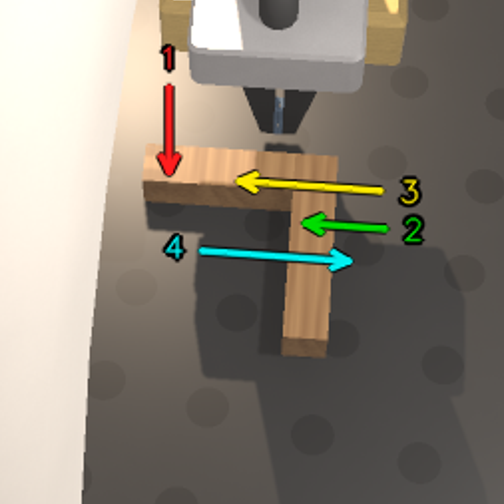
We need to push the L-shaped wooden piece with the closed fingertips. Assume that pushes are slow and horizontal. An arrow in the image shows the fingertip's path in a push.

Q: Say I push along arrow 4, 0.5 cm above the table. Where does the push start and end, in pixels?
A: From (202, 250) to (348, 261)

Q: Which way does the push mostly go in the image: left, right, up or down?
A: right

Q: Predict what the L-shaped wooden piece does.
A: It slides, and turns counterclockwise by about 20° (seen from above).
